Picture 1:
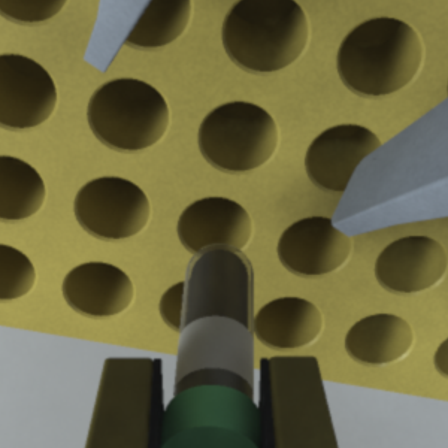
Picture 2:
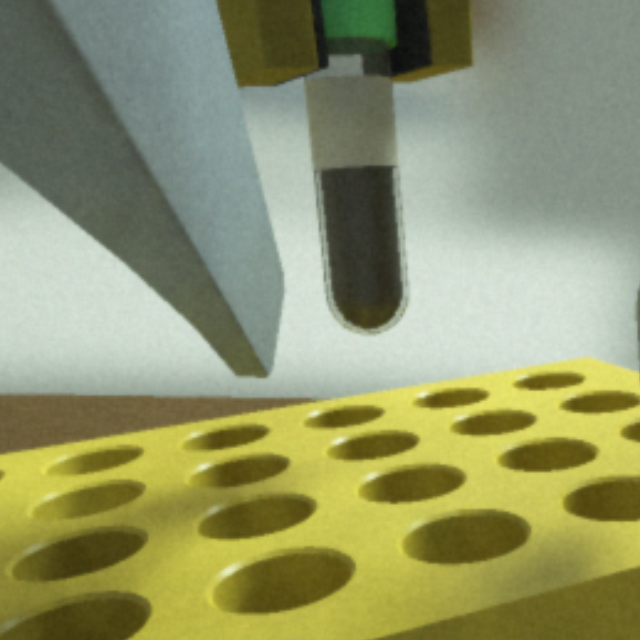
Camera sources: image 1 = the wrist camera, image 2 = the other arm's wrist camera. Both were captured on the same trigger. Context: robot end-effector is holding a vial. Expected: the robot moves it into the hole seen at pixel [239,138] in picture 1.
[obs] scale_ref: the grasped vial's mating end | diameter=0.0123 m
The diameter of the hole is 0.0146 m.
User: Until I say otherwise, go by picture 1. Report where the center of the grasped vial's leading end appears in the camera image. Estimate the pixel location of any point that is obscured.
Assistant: [220, 257]
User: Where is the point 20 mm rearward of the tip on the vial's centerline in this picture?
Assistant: [217, 328]
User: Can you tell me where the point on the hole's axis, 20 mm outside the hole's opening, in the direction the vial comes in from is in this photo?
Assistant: [240, 194]
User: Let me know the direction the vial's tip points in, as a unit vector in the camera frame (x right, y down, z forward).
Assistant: [0.03, -0.65, 0.76]
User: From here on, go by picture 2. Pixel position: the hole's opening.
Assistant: [410, 482]
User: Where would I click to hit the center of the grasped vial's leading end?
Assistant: [371, 333]
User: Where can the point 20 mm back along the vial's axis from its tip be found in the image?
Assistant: [359, 198]
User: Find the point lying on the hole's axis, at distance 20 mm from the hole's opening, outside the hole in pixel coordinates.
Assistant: [395, 340]
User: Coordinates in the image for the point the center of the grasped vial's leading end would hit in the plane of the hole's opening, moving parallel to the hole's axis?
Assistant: [384, 454]
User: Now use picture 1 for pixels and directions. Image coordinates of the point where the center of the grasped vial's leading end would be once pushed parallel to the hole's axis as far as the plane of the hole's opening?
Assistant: [221, 202]
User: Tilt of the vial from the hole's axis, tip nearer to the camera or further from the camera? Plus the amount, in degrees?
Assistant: 0.6° nearer
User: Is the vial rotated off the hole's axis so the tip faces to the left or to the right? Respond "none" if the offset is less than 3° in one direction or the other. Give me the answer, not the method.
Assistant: none
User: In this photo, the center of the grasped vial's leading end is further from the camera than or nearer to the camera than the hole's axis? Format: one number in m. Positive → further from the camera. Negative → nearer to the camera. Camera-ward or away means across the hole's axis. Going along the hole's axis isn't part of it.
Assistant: 0.0140
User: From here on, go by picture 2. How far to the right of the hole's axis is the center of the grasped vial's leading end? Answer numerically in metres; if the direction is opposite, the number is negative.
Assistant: -0.0033
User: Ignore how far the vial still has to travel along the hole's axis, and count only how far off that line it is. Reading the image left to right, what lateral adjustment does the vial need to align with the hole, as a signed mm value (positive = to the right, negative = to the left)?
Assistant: +3.3 mm
